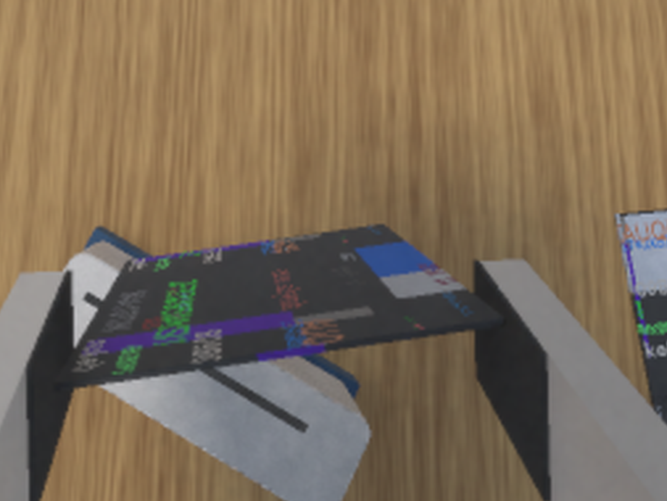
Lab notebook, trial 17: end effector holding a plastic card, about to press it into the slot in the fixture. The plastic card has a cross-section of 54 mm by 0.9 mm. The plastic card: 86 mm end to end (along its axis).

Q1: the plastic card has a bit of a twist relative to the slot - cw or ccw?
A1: ccw

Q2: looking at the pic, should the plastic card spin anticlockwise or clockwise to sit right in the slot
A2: clockwise

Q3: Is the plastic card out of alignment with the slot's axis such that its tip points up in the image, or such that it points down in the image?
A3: up

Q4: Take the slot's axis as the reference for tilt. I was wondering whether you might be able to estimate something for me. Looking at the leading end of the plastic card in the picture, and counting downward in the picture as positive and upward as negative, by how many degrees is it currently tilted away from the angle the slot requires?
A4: -4°

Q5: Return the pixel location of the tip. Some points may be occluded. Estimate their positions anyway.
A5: (255,244)

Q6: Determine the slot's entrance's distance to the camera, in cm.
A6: 22.6 cm

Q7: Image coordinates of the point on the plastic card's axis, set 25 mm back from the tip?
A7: (260,265)

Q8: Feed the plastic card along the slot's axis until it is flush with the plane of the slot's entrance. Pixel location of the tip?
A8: (252,239)

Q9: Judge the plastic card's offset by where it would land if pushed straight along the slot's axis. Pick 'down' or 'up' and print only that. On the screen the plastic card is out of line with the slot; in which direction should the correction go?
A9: down

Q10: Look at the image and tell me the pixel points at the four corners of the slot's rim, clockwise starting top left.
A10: (88,291), (307,423), (302,433), (83,300)

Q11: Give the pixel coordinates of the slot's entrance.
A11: (193,361)

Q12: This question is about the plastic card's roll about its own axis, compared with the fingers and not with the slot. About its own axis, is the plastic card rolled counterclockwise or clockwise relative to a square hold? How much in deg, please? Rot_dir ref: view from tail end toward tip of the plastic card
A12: 6° counterclockwise
